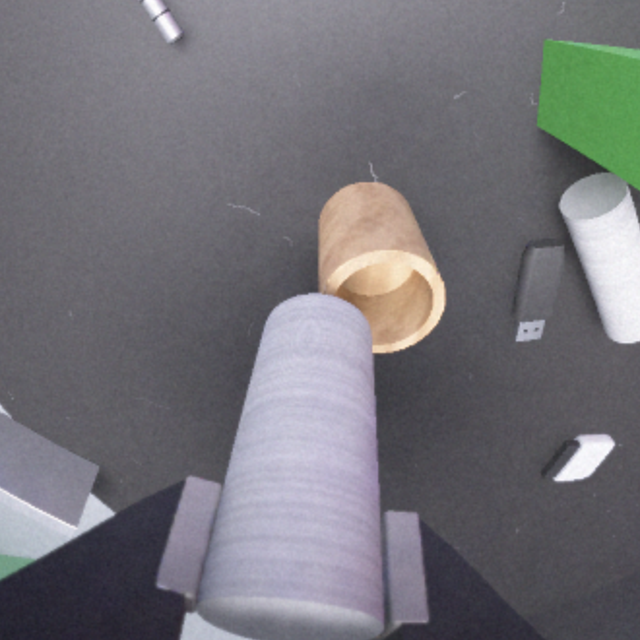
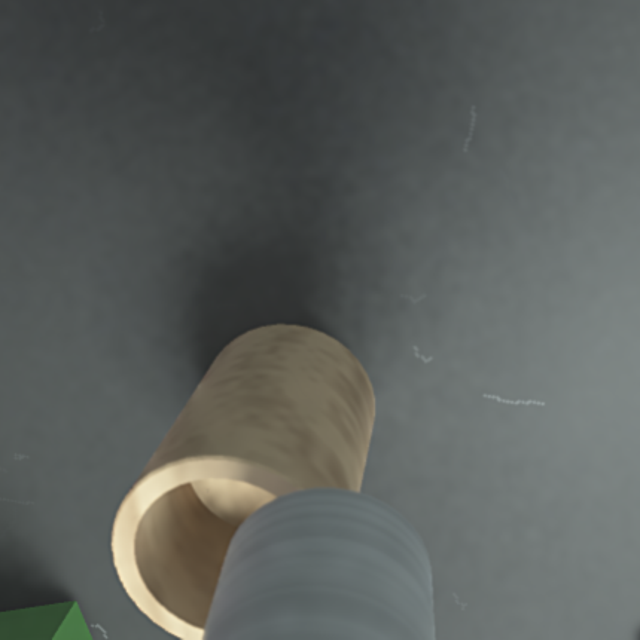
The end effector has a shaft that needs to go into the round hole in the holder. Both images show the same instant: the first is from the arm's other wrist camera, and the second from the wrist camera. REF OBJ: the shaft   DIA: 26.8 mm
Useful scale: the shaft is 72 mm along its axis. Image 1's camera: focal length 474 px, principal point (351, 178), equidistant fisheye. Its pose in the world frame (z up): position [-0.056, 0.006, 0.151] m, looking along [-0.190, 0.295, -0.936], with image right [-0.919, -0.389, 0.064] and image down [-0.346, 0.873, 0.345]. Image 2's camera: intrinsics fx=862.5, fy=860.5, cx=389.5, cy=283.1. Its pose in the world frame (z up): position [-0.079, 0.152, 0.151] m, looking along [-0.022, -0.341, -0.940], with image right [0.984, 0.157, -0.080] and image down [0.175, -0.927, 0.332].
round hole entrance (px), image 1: (383, 306)
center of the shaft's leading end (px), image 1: (317, 338)
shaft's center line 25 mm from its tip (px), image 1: (310, 411)
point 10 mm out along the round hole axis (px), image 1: (388, 329)
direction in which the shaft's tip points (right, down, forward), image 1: [0.01, -0.33, 0.94]
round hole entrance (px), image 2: (225, 560)
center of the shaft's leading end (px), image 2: (328, 576)
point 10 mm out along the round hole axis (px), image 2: (206, 607)
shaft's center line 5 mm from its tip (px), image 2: (325, 602)
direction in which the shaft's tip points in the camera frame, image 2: [0.01, -0.33, 0.94]
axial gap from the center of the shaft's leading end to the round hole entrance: 10.1 mm
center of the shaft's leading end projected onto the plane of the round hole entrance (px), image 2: (338, 530)
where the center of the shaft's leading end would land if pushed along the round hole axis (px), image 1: (317, 314)

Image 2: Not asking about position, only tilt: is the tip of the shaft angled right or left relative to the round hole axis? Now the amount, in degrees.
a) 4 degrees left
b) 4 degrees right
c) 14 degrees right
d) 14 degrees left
a

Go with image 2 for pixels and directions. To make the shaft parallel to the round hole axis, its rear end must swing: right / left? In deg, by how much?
4 degrees left

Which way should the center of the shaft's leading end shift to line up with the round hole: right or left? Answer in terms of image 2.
left

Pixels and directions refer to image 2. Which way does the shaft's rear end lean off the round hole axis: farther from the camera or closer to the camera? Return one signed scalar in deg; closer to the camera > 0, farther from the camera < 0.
1

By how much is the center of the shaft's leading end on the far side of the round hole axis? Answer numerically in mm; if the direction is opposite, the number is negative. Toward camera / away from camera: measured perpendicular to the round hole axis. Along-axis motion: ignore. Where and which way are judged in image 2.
-10.7

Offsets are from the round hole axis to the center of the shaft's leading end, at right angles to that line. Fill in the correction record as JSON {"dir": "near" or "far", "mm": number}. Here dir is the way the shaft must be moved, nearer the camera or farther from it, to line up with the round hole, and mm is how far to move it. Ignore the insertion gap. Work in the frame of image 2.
{"dir": "far", "mm": 10.7}

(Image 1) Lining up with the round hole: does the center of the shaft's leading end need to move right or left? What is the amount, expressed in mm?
17.6 mm right
